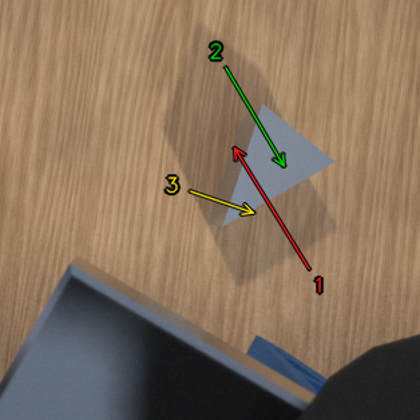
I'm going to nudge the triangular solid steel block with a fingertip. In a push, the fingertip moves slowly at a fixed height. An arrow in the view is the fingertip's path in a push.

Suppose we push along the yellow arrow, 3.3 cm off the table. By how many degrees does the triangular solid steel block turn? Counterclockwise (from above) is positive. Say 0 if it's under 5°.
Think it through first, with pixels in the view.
The push goes from (190, 191) to (253, 212).
In the view, it goes mostly right.
The center of mass is at (261, 167). Projected to the push's height, it's at (269, 164).
The push's line passes below the center of mass.
Pushing right, below the center of mass, turns it counterclockwise.
Answer: 30
